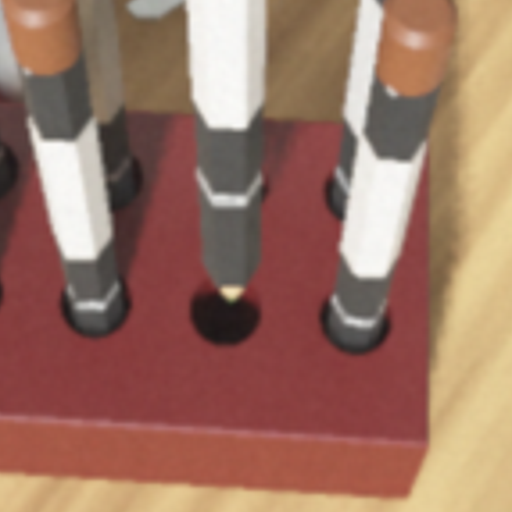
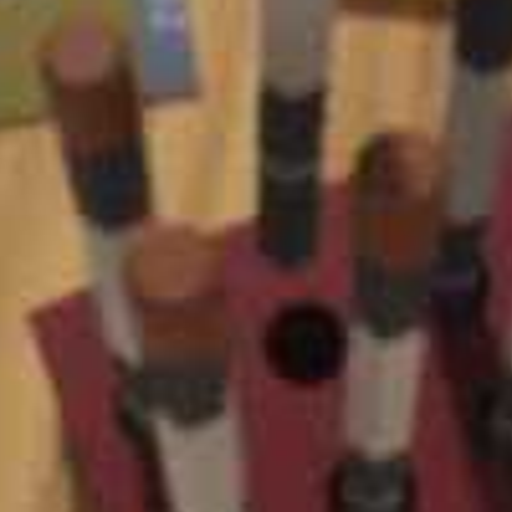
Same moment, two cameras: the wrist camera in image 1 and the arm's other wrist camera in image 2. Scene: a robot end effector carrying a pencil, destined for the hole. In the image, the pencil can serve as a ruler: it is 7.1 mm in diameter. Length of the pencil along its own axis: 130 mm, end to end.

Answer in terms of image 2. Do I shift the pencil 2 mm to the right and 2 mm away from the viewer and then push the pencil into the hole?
Not yet. That move goes the wrong way. Move the pencil 2 mm to the right and 2 mm toward the viewer. Then guide it straight in.
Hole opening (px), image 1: (225, 310)
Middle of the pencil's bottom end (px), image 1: (232, 296)
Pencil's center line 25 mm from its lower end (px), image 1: (230, 226)
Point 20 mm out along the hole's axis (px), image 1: (226, 264)
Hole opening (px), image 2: (306, 343)
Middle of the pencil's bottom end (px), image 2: (285, 275)
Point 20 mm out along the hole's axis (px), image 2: (305, 287)
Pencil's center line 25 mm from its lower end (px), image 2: (289, 198)
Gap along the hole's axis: 16 mm
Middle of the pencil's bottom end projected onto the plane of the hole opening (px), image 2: (287, 321)
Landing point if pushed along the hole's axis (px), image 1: (231, 333)
